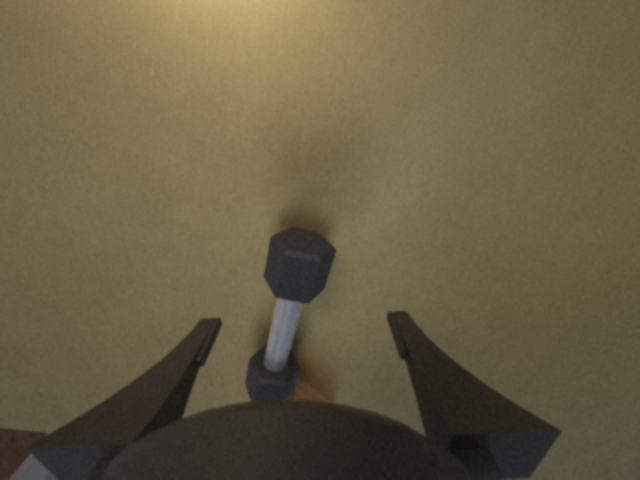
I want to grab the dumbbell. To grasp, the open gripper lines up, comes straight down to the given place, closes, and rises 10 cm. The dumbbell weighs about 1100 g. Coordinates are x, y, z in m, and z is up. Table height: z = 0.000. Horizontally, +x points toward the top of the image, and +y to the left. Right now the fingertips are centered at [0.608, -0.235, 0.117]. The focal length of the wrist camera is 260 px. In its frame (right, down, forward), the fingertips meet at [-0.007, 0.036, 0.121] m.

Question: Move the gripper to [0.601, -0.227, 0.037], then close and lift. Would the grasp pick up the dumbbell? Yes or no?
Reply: No
